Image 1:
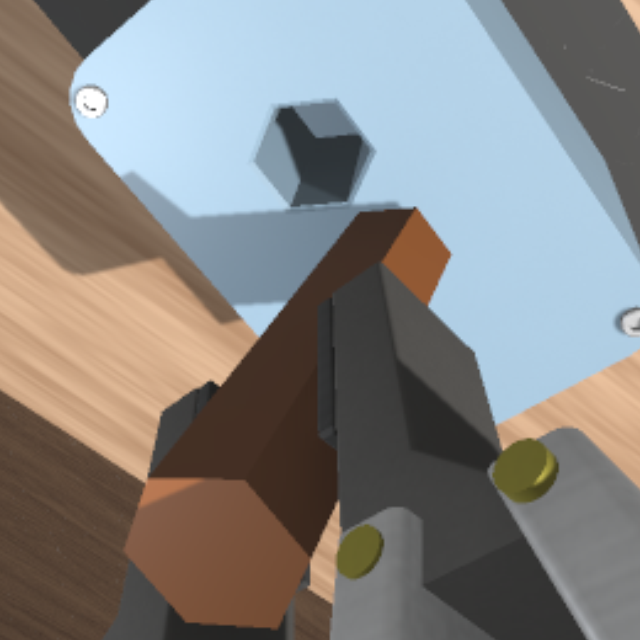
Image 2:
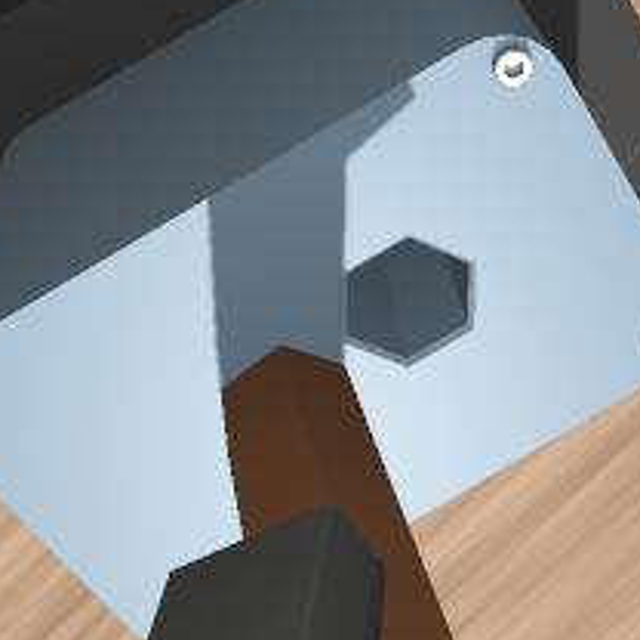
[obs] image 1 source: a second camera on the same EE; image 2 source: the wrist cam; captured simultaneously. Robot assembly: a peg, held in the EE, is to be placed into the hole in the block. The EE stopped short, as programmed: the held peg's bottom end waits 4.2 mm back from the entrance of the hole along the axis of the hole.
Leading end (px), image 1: (394, 258)
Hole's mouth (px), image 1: (311, 157)
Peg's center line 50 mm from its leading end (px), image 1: (308, 398)
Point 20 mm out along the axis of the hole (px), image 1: (293, 203)
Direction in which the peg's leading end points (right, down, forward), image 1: [0.29, -0.44, 0.85]
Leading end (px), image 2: (286, 409)
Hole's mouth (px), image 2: (408, 302)
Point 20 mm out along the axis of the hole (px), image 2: (433, 398)
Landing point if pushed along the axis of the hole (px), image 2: (285, 389)
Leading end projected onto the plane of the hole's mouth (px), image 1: (395, 247)
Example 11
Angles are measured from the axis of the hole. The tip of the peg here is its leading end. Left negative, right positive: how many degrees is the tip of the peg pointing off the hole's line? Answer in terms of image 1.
10°
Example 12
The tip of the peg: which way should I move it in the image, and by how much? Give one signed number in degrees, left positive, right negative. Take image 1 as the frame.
10°
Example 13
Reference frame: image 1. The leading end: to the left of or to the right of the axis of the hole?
Right
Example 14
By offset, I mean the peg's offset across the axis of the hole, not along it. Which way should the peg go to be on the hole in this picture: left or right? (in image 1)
left
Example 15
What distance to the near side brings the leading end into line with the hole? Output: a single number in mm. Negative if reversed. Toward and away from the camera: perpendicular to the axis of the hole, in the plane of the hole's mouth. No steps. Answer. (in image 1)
12
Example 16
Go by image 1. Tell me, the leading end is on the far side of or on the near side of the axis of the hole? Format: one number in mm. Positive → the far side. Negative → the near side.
12
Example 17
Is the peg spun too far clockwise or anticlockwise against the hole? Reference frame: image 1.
anticlockwise
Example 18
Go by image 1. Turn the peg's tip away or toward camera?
toward
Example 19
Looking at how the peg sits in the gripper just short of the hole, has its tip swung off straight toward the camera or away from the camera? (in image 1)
Its tip has swung 2° away from the camera.
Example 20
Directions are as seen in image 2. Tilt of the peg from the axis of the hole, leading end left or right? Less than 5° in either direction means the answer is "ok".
Left
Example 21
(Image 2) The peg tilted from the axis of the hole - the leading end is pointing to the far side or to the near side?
Far side
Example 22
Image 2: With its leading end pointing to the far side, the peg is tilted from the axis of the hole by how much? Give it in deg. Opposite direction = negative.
8
